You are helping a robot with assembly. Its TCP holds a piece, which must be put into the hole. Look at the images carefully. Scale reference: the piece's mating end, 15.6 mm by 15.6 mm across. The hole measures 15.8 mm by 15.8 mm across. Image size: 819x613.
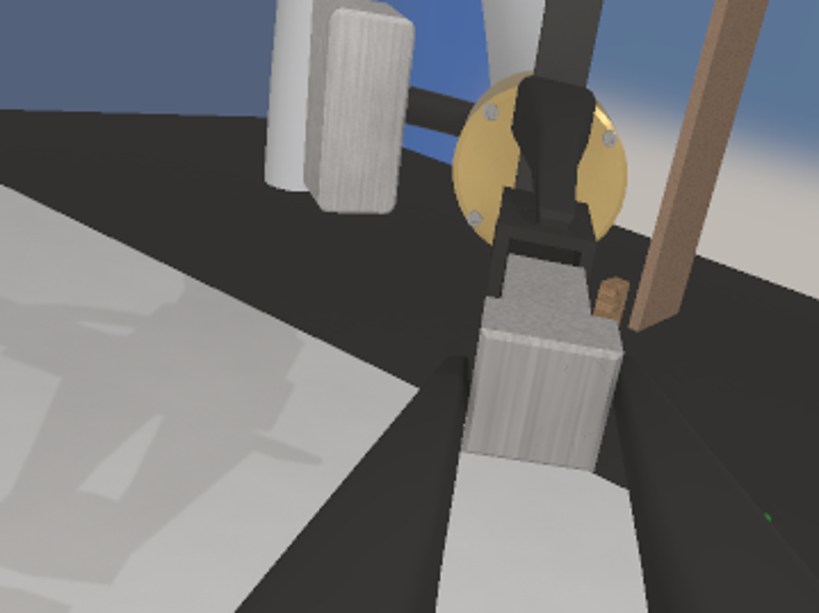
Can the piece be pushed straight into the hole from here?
Yes. It's lined up and straight, so guide it straight in.
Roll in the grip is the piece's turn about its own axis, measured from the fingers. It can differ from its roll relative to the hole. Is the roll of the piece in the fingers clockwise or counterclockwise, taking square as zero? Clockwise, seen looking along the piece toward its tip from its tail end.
clockwise
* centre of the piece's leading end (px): (539, 296)
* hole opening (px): (539, 279)
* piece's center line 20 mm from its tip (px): (539, 334)
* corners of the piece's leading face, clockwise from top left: (508, 253), (584, 268), (569, 337), (496, 324)
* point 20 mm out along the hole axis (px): (540, 313)
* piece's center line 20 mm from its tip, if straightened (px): (540, 334)
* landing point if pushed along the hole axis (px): (539, 279)
